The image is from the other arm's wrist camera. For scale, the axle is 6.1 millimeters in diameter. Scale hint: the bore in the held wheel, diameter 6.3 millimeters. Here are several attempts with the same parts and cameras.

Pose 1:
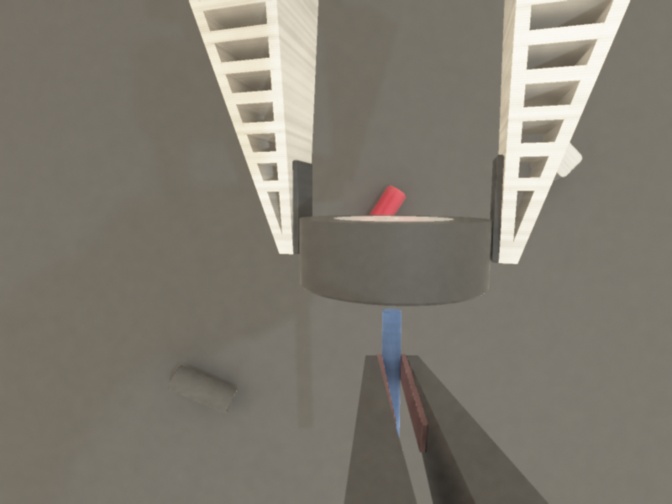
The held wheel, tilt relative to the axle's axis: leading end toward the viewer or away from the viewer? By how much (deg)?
1° away

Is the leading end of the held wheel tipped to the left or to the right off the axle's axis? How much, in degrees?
0°

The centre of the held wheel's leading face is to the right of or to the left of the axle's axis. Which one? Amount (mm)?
0 mm
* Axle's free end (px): (391, 310)
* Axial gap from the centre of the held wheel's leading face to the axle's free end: 9 mm

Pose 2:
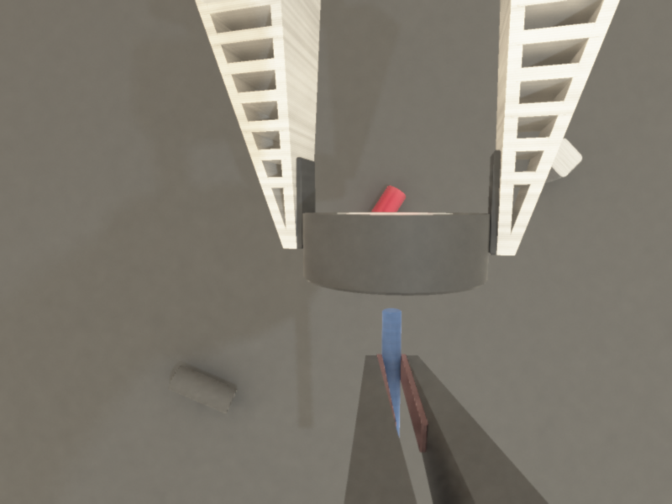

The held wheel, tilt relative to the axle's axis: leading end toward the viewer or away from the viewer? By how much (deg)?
0°

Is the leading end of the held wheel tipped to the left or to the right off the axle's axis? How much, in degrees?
0°

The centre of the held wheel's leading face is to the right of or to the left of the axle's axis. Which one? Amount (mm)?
0 mm
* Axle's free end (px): (391, 310)
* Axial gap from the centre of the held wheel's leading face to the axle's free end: 11 mm

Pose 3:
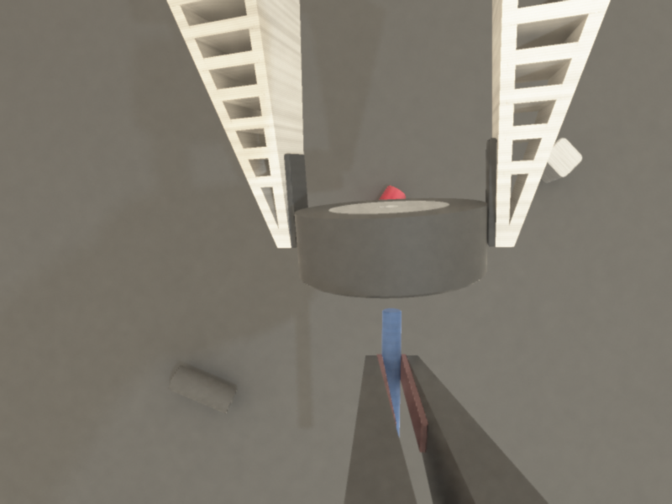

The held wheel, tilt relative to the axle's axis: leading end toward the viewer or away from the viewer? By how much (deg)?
5° away

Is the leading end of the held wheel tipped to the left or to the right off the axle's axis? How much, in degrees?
3° right

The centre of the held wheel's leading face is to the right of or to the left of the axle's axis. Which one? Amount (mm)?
1 mm left
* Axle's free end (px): (391, 310)
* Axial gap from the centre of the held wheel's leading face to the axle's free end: 13 mm

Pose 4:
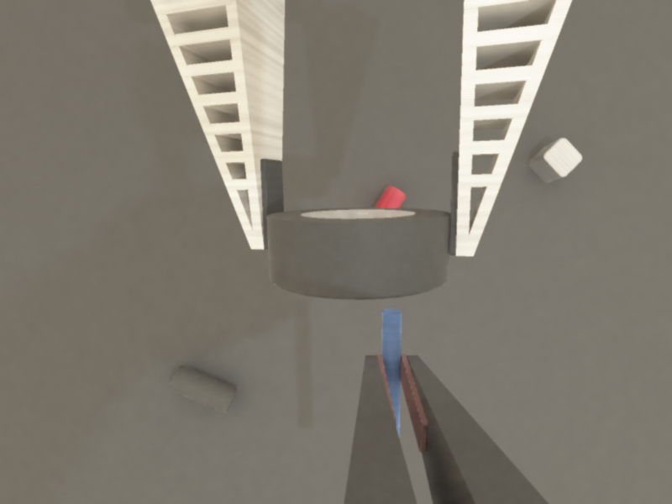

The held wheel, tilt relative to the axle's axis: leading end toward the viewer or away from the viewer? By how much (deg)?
3° away

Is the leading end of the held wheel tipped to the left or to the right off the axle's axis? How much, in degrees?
1° right

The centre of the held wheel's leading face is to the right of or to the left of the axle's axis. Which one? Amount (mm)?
11 mm left
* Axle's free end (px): (391, 310)
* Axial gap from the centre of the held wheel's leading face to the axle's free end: 11 mm

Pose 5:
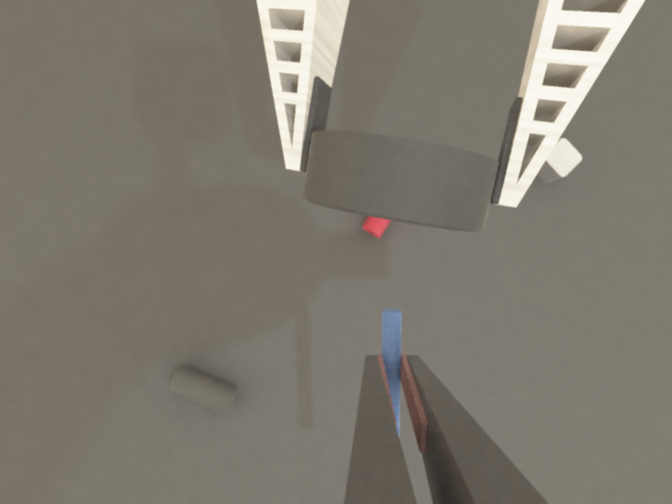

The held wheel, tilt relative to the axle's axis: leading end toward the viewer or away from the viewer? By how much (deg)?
2° away

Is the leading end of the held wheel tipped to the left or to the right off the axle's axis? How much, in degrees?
10° left

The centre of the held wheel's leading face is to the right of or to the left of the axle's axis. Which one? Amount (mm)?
1 mm left
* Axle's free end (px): (391, 310)
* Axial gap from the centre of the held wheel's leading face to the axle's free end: 30 mm
